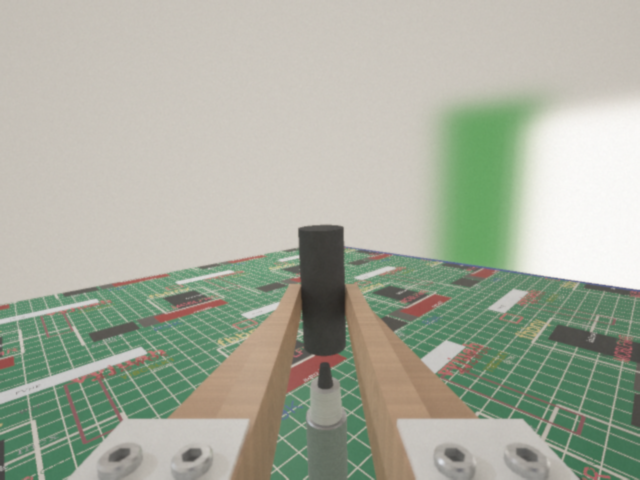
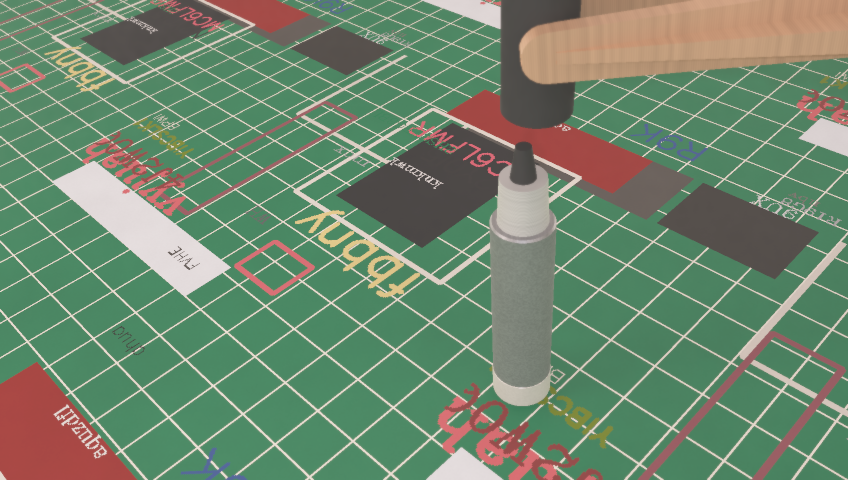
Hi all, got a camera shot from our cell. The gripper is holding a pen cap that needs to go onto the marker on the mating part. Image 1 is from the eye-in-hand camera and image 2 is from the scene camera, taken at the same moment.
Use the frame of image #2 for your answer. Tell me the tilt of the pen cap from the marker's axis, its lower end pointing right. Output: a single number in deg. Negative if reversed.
-1

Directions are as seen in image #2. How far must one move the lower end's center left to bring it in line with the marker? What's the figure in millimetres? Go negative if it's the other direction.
3.3

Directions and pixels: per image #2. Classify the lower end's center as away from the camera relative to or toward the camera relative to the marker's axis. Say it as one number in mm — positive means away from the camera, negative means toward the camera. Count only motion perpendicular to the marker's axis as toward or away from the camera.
0.7
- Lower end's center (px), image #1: x=324, y=345
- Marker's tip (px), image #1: x=324, y=364
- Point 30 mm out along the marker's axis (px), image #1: x=323, y=303
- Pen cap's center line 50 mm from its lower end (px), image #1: x=321, y=235
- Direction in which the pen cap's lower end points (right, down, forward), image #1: [0.03, 0.98, 0.20]
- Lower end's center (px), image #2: x=536, y=109
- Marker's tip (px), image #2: x=523, y=146
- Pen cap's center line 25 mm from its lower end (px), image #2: x=540, y=21
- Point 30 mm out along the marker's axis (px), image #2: x=524, y=46
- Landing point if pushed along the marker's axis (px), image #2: x=535, y=144
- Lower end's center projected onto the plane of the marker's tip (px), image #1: x=325, y=368

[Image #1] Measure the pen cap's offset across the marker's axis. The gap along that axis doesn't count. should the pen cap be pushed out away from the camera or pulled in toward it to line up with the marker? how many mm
pushed out away from the camera, 3.3 mm

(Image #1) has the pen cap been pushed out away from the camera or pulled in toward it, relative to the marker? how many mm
pulled in toward the camera, 3.3 mm
